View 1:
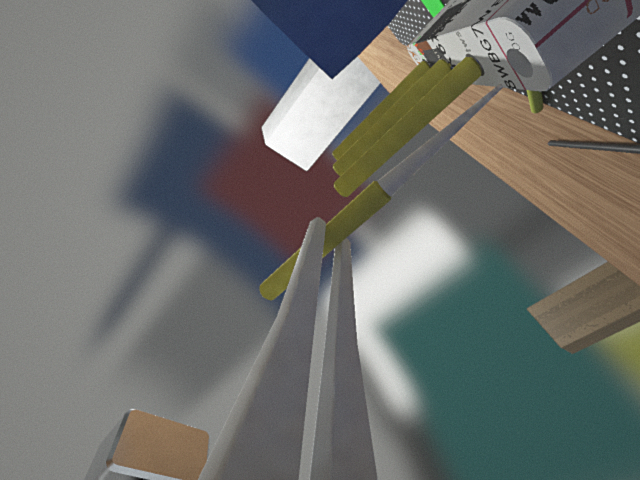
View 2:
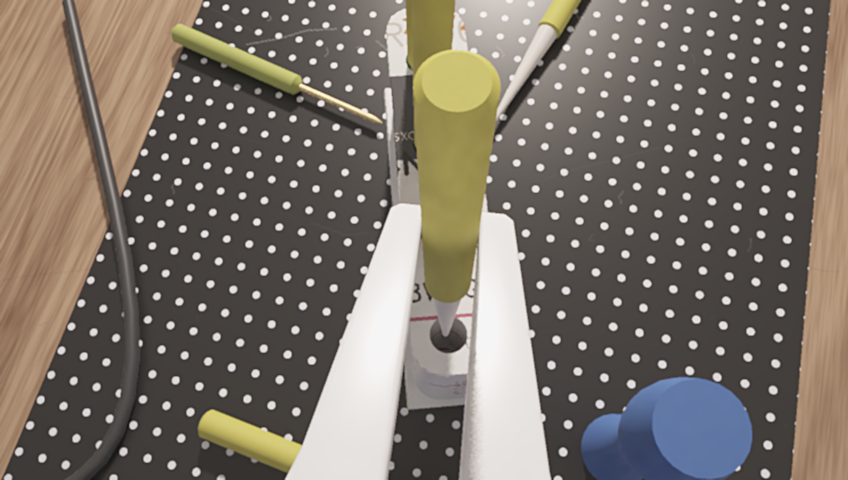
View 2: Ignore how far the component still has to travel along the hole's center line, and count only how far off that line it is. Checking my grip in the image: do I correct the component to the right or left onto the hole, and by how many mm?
Right, 1.1 mm
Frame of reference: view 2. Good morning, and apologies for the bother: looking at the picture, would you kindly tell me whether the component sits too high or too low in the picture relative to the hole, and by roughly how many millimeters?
Too low, by 1.2 mm
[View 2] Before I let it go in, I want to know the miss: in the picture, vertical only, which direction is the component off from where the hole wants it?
Down
